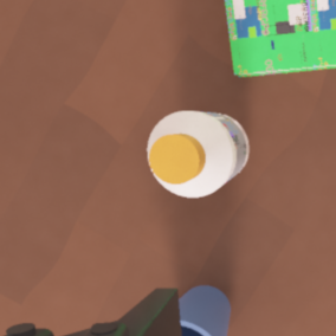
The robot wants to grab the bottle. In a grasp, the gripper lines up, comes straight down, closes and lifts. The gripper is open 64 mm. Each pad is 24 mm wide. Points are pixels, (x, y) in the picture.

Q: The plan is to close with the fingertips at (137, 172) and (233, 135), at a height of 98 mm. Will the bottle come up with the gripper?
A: Yes
